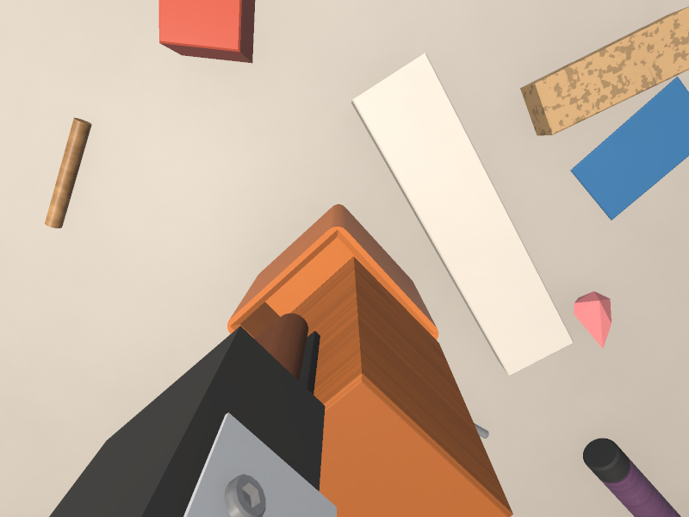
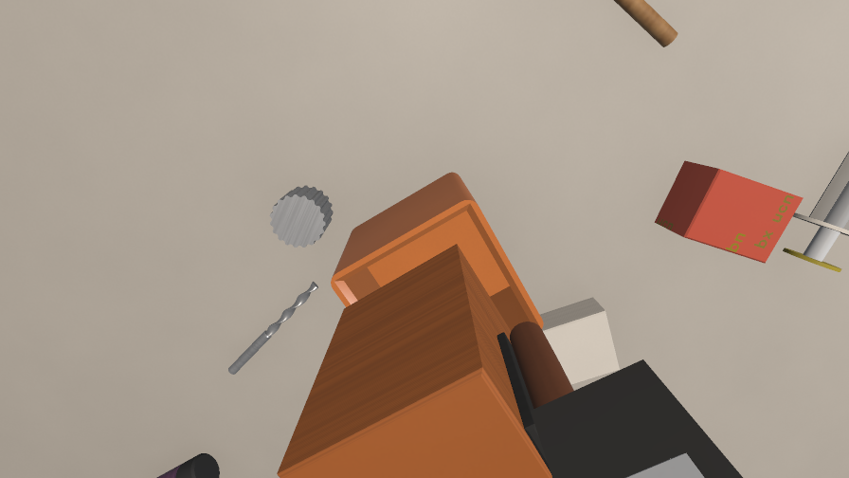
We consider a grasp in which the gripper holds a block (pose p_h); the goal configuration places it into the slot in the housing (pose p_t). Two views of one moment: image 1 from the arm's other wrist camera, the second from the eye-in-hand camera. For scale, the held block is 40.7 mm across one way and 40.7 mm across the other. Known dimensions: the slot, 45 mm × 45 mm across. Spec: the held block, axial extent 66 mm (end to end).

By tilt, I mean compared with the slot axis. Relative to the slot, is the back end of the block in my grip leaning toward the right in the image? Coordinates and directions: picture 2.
No

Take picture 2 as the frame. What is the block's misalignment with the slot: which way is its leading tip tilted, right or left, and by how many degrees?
Right, 2 degrees

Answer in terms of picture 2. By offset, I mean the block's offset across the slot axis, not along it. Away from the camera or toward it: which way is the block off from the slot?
away

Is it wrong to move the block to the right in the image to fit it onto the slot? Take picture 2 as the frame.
No

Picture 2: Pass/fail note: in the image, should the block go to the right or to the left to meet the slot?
To the right

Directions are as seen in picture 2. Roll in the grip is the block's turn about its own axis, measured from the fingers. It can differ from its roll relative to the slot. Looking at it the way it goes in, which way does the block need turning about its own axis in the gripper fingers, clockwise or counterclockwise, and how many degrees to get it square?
2° clockwise

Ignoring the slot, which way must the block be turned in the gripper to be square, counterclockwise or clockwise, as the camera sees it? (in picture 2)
It must be turned clockwise in the gripper.
